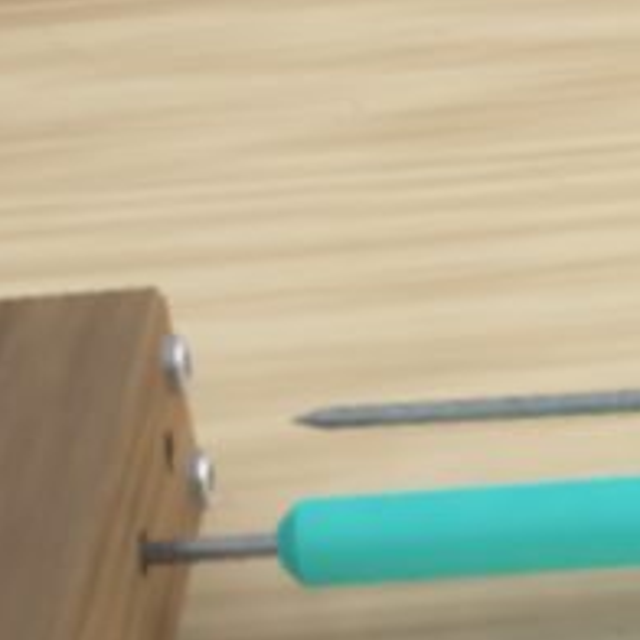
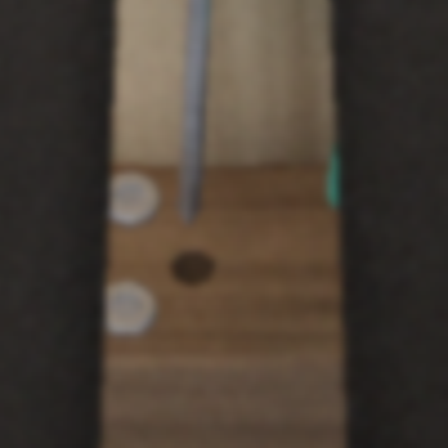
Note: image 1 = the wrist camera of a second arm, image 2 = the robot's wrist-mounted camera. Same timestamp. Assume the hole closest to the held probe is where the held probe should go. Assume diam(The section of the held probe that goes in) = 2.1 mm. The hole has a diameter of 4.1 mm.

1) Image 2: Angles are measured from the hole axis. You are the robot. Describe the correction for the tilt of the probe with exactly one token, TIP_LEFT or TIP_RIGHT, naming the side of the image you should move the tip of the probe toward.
TIP_RIGHT

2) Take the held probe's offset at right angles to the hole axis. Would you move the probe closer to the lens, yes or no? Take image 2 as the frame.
No
